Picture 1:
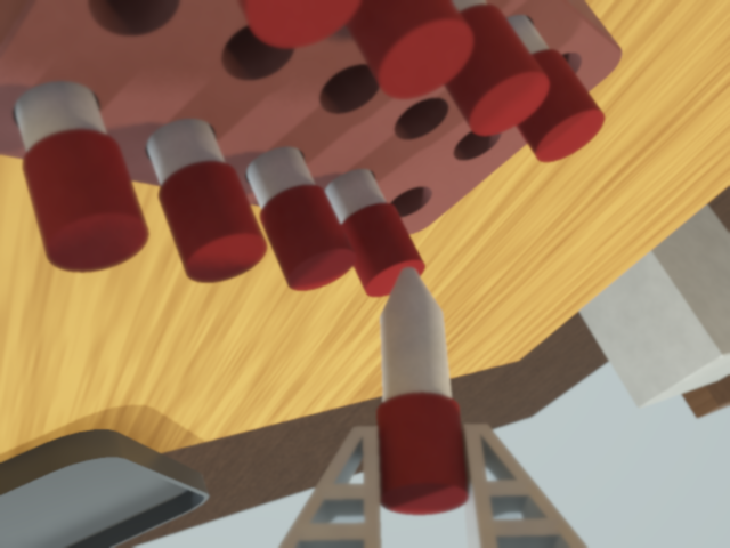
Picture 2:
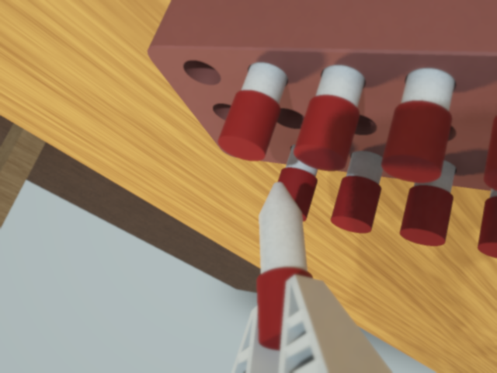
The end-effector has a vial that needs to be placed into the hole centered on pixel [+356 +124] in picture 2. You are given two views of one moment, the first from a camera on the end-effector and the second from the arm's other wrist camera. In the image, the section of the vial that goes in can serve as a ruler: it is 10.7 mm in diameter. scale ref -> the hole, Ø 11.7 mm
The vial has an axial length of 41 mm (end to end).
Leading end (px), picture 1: (408, 271)
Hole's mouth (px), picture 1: (350, 89)
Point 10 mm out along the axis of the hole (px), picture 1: (374, 133)
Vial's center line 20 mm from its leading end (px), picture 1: (415, 371)
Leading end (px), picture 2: (278, 185)
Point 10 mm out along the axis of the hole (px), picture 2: (348, 154)
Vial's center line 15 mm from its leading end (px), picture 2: (281, 234)
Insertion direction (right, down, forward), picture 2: [0.31, -0.89, 0.34]
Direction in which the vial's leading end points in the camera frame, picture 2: [-0.02, -0.80, 0.60]
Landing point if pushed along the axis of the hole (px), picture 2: (307, 96)
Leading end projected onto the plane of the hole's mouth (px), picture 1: (347, 152)

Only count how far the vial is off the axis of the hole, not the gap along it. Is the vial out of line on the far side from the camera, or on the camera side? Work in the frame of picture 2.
On the camera side, 8 mm.

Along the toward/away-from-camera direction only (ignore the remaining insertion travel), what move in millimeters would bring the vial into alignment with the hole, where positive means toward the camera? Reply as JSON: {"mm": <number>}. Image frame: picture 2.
{"mm": -8}

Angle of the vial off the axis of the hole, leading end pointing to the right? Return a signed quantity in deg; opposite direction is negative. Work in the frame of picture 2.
-18

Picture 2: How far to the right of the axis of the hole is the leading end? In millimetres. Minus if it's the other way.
-16

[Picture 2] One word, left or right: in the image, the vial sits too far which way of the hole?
left

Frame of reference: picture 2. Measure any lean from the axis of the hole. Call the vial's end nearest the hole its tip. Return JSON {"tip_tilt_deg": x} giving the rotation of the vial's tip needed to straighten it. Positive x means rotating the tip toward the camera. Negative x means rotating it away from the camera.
{"tip_tilt_deg": 17}

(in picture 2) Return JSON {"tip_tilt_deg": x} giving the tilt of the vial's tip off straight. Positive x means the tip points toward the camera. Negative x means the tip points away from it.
{"tip_tilt_deg": -17}
